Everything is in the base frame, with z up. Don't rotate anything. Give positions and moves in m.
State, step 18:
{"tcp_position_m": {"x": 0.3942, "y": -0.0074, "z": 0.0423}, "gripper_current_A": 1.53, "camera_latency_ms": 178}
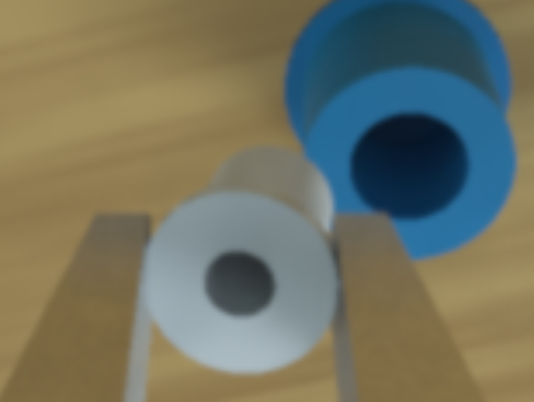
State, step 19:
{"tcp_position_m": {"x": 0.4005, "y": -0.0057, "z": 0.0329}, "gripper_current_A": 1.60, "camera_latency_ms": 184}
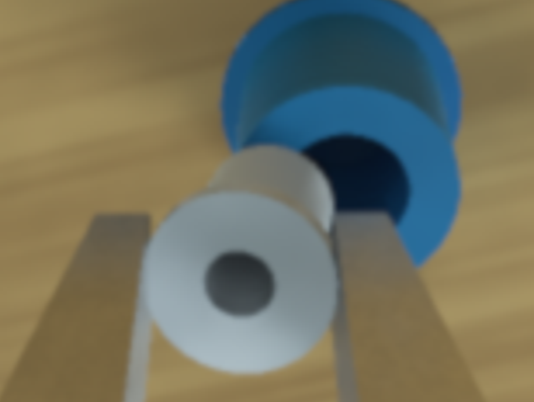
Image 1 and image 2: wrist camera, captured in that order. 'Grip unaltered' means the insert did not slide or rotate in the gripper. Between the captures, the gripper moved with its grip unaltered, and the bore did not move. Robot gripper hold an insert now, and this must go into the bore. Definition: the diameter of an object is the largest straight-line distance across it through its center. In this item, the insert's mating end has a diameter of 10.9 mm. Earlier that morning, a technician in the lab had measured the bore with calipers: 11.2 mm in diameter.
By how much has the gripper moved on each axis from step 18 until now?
{"x": 0.0063, "y": 0.0017, "z": -0.0094}
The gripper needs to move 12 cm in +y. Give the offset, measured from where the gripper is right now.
{"x": 0.0000, "y": 0.1200, "z": 0.0000}
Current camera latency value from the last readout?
184 ms
